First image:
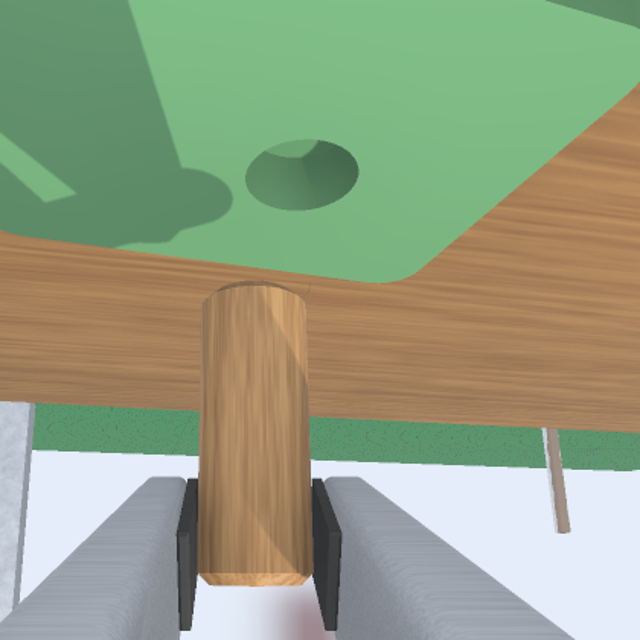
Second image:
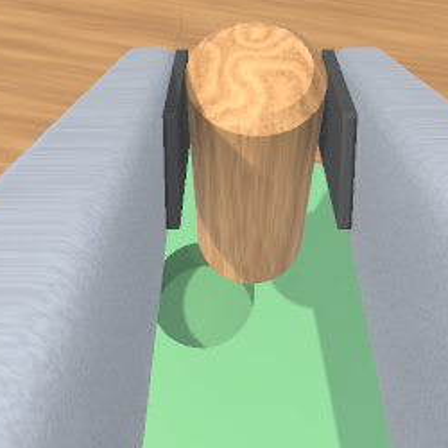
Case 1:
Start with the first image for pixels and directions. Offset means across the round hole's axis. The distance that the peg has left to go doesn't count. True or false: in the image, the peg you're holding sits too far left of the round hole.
True
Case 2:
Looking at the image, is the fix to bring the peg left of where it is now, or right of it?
The fix is to bring it right.
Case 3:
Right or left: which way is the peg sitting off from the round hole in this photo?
left
